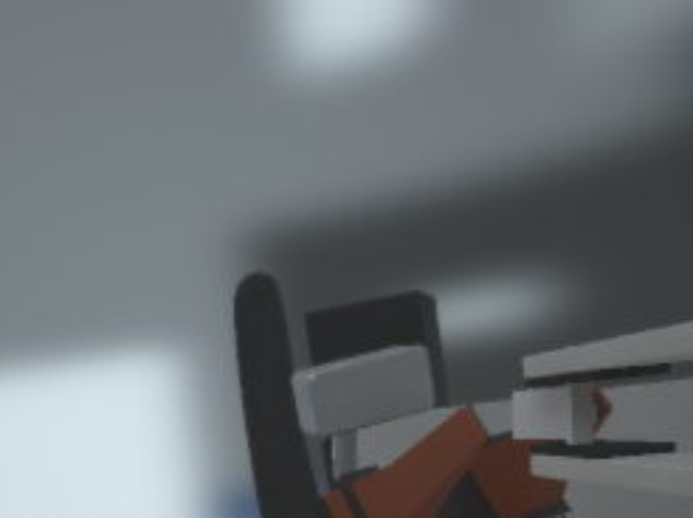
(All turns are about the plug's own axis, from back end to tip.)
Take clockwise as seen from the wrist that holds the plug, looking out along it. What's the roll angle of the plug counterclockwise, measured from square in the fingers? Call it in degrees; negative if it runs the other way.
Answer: -4
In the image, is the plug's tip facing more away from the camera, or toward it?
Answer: Away
